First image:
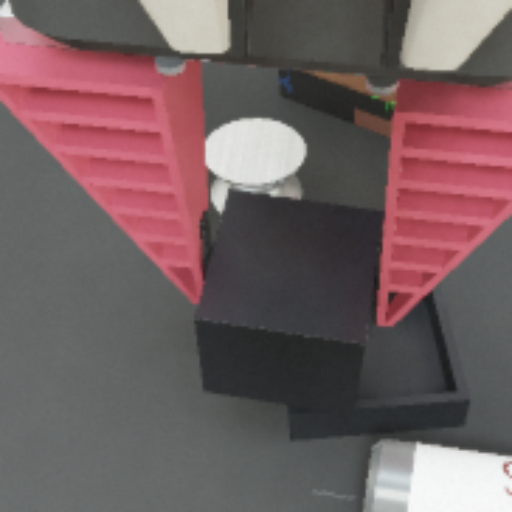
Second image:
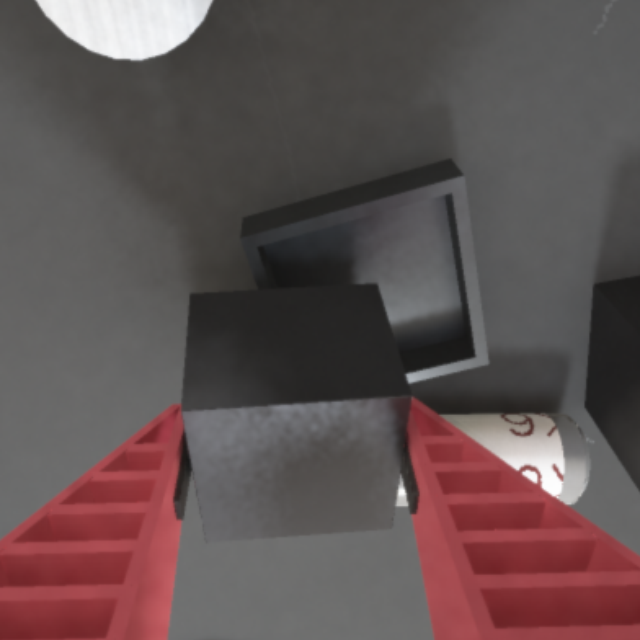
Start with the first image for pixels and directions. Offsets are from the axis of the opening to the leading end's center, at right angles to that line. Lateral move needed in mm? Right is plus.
19 mm

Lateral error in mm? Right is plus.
-19 mm

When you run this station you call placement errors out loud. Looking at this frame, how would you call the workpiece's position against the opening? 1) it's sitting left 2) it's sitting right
1

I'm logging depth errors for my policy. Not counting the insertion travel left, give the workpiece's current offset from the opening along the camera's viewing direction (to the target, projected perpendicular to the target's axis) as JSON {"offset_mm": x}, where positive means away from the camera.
{"offset_mm": -7}

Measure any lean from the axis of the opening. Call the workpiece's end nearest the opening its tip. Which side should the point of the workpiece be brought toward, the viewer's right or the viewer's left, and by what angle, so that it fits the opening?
The viewer's right, 2°

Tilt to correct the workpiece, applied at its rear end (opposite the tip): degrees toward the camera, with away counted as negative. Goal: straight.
-8°

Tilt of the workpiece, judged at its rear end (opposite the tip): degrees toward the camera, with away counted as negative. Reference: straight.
8°

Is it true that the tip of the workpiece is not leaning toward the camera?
Yes

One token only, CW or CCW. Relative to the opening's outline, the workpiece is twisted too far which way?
CW
